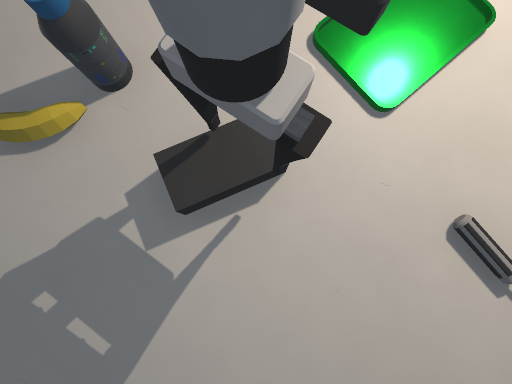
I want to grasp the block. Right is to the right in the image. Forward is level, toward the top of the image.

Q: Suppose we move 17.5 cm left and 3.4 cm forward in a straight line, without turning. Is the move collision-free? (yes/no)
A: yes
